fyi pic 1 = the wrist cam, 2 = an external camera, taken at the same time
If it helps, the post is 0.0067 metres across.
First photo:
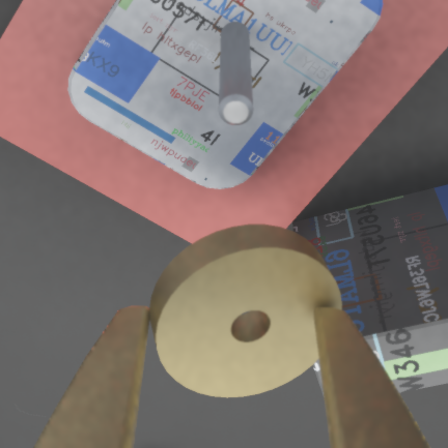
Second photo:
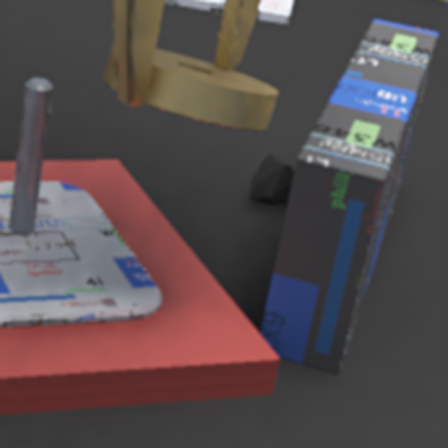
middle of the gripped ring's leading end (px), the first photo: (240, 299)
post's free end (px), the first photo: (235, 112)
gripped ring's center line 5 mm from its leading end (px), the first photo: (246, 315)
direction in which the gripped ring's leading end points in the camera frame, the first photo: [-0.21, -0.47, 0.86]
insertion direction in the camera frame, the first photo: [0.04, -0.48, 0.88]
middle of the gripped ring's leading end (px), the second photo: (184, 103)
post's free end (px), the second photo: (39, 81)
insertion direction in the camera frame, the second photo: [-0.10, 0.92, 0.38]
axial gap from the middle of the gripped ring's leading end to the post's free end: 7 mm
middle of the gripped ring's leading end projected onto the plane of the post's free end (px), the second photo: (179, 134)
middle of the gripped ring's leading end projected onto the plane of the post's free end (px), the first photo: (239, 276)
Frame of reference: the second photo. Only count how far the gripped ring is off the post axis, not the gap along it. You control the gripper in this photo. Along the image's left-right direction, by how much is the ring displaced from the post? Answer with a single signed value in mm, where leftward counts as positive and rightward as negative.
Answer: -34 mm
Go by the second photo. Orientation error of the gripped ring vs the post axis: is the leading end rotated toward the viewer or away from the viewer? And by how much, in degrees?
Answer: toward, 12°
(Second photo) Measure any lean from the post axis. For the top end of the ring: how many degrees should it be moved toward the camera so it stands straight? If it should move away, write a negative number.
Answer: +12°
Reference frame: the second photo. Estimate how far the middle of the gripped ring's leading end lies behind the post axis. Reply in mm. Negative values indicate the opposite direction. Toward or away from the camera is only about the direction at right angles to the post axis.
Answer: -20
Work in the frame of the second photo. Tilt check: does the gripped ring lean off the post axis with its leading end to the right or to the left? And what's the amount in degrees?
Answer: left, 8°
